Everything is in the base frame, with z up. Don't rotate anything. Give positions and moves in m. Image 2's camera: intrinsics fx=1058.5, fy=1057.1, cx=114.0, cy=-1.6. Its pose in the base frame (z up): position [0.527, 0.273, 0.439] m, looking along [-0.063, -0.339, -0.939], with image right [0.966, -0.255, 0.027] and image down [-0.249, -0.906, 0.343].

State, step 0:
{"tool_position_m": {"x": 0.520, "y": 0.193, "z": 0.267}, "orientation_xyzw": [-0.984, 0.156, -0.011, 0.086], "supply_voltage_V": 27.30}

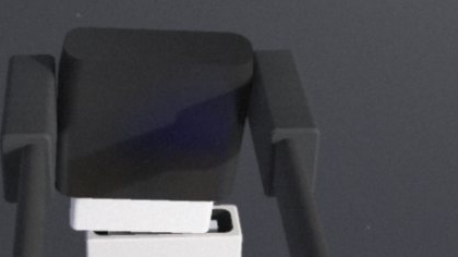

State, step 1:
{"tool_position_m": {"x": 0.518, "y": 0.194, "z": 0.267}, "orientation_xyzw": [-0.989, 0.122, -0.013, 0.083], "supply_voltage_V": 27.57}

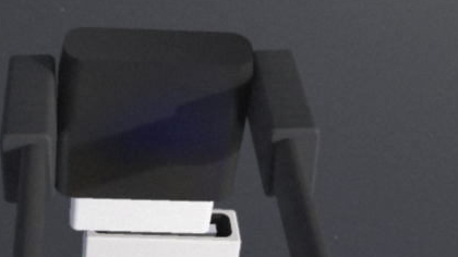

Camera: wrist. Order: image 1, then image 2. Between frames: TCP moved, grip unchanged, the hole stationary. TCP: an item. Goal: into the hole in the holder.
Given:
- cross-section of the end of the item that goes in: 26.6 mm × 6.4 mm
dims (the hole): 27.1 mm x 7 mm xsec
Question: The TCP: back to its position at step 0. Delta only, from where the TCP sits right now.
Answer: {"x": 0.002, "y": -0.001, "z": 0.000}
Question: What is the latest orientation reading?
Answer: [-0.989, 0.122, -0.013, 0.083]
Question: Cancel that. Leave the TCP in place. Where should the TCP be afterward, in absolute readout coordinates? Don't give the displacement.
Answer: {"x": 0.518, "y": 0.194, "z": 0.267}
